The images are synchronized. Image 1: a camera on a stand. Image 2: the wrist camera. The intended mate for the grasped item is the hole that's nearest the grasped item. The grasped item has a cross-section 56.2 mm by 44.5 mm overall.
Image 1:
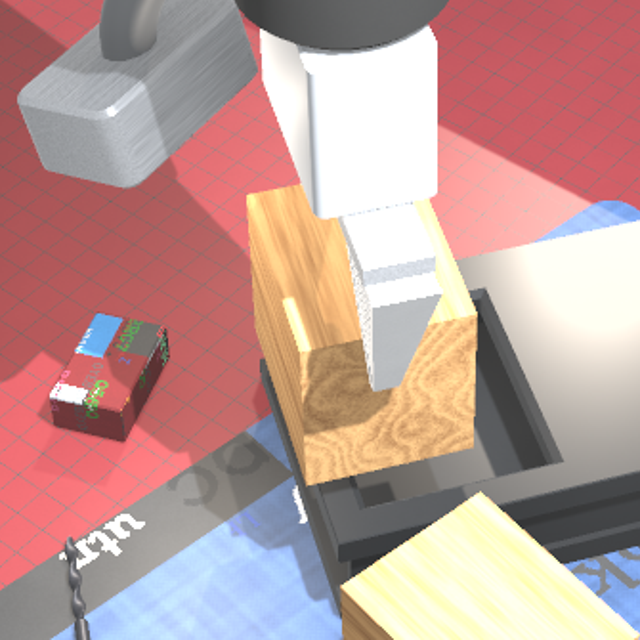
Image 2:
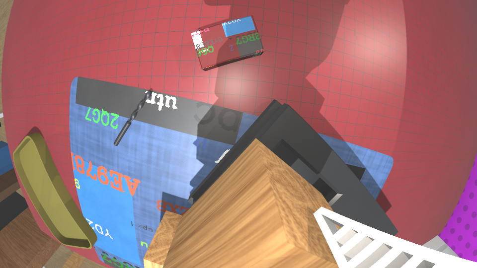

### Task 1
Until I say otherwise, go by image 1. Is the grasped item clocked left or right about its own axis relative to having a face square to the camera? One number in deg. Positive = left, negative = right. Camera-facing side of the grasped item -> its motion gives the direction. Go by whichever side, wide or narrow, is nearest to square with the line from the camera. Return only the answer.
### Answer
-14
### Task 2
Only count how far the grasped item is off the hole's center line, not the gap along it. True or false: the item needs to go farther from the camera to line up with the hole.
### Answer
True
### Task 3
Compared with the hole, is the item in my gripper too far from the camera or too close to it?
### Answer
It's too close to the camera.
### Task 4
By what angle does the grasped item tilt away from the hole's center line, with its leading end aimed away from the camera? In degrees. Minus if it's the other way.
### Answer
1
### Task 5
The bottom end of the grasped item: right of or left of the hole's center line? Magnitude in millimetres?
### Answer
17 mm left
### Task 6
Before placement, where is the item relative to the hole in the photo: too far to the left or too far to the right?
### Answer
It's too far to the left.
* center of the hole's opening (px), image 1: (425, 393)
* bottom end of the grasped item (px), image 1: (361, 386)
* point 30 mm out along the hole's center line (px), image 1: (425, 315)
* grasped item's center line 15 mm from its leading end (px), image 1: (360, 348)
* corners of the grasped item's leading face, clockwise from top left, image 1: (255, 328), (412, 295), (473, 447), (306, 486)
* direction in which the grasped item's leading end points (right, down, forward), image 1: [-0.01, 0.74, 0.68]
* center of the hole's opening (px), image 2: (273, 212)
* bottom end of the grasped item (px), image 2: (250, 209)
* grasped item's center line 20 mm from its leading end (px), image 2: (253, 240)
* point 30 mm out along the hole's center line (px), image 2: (285, 254)
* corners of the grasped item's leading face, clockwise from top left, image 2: (255, 138), (321, 193), (245, 252), (180, 217)
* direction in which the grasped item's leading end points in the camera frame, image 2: [-0.01, -0.28, 0.96]
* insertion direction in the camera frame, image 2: [-0.02, -0.26, 0.96]
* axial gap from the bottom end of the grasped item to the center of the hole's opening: 9 mm
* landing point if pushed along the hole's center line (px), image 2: (248, 198)
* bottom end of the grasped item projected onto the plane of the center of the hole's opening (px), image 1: (362, 410)
